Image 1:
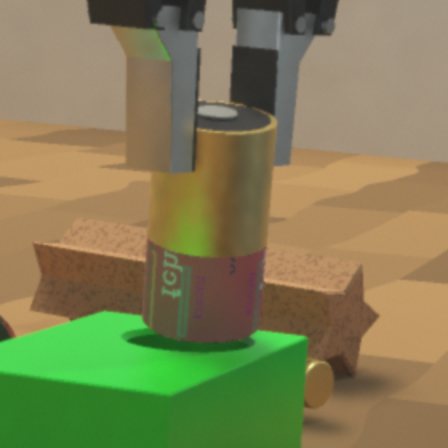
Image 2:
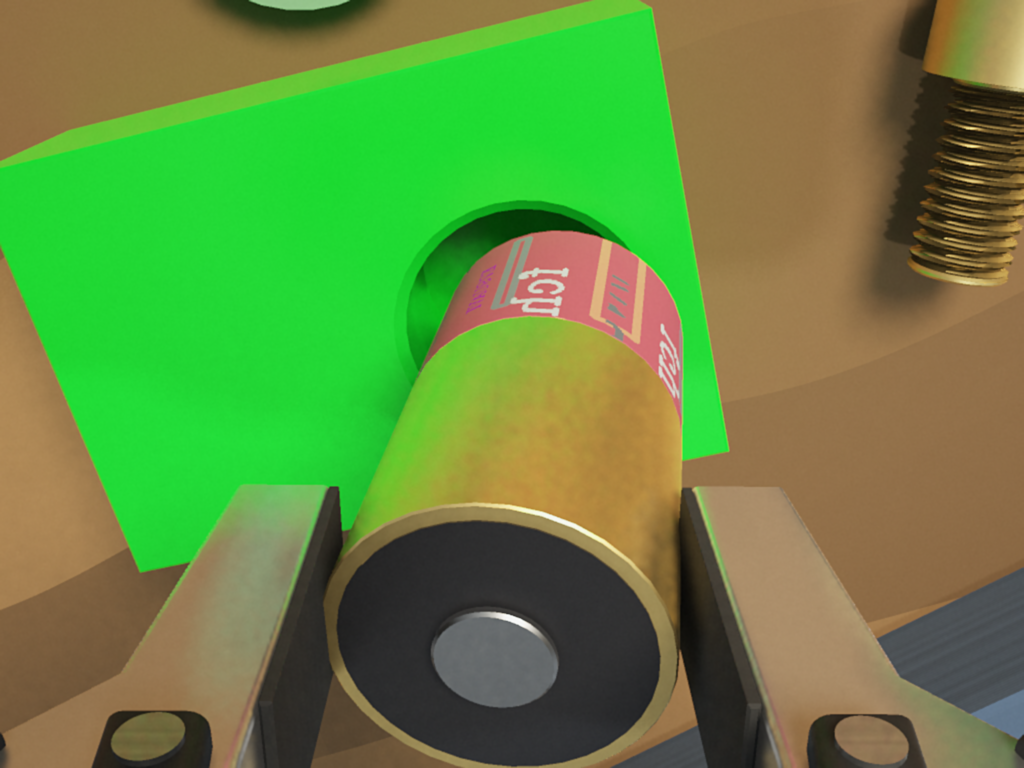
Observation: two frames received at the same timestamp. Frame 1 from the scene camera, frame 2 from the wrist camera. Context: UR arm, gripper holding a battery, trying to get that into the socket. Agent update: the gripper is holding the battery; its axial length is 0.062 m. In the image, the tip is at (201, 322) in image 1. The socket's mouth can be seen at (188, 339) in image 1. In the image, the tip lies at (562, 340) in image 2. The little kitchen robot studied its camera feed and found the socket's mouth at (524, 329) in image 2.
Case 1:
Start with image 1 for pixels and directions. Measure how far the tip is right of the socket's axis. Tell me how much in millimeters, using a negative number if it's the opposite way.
3

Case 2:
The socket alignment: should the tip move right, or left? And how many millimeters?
left, 3 mm

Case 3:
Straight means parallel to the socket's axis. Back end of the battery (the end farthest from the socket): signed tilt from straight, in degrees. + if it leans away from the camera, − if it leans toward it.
-11°

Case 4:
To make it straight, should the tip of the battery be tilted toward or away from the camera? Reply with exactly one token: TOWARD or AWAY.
TOWARD

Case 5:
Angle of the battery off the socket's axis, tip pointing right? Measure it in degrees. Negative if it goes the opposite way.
-1

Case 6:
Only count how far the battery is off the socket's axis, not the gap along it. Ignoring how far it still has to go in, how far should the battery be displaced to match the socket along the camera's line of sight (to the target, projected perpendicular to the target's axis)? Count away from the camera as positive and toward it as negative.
-4 mm
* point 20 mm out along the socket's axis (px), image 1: (192, 269)
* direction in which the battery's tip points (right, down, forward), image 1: [-0.14, 0.93, 0.33]
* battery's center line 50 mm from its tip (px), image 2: (512, 574)
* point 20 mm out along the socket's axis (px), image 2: (526, 383)
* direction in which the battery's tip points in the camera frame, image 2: [0.15, -0.50, 0.86]
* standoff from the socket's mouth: 4 mm
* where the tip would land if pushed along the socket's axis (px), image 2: (561, 330)
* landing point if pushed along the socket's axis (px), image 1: (200, 337)

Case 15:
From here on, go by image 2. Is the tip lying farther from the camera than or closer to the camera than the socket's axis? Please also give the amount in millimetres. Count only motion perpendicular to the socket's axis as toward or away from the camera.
farther, 1 mm

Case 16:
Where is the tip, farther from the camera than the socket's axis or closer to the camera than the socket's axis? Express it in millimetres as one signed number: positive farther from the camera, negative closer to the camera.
1
